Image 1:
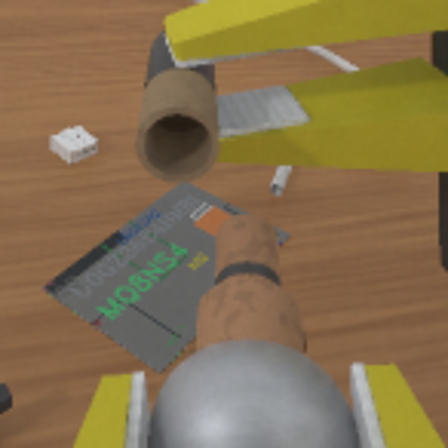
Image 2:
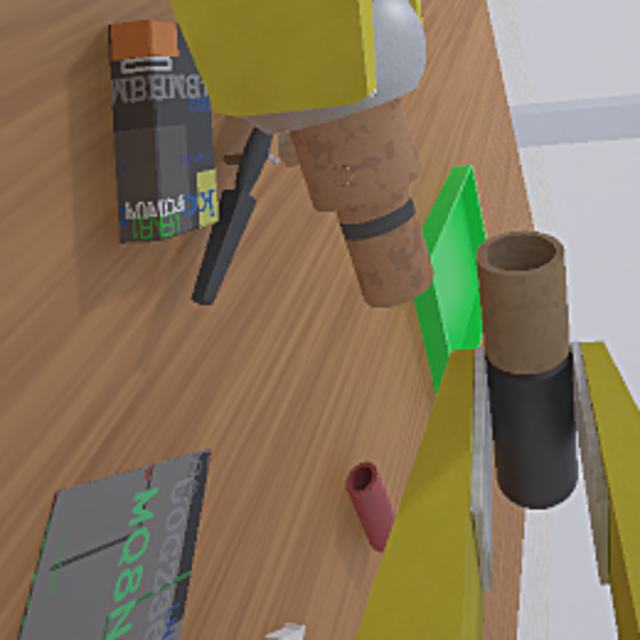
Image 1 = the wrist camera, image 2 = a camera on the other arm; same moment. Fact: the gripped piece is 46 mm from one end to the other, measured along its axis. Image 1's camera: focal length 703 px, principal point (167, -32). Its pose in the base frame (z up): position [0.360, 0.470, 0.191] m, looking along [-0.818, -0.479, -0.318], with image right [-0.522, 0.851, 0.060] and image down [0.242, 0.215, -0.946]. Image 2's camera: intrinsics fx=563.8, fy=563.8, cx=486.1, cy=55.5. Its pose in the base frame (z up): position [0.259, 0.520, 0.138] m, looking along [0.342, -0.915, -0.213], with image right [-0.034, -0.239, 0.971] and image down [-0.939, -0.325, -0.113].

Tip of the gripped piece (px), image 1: (246, 235)
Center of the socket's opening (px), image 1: (177, 145)
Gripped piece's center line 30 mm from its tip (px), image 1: (251, 390)
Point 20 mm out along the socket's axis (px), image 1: (175, 208)
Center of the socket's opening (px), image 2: (520, 251)
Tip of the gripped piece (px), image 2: (400, 287)
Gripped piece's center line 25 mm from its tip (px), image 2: (353, 138)
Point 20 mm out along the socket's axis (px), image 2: (511, 143)
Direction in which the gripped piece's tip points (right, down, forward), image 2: [0.27, 0.96, 0.09]
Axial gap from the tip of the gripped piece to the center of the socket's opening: 1.3 mm
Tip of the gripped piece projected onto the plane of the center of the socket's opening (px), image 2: (401, 295)
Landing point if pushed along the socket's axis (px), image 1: (246, 231)

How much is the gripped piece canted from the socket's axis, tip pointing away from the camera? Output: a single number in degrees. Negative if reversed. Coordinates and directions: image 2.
-5

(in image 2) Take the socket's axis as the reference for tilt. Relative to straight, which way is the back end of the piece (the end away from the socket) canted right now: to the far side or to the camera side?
Far side

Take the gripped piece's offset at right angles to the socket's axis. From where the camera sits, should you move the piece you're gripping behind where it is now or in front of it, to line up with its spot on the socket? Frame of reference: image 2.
Behind

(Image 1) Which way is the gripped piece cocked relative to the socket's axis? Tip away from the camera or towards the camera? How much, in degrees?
Towards, 11°

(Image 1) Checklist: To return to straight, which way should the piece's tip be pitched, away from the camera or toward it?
The tip should be pitched 11° away from the camera.

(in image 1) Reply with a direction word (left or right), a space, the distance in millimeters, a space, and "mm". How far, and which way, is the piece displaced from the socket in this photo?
right 12.1 mm

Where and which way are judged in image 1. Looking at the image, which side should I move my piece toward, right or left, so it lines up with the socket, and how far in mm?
Left, 12.1 mm
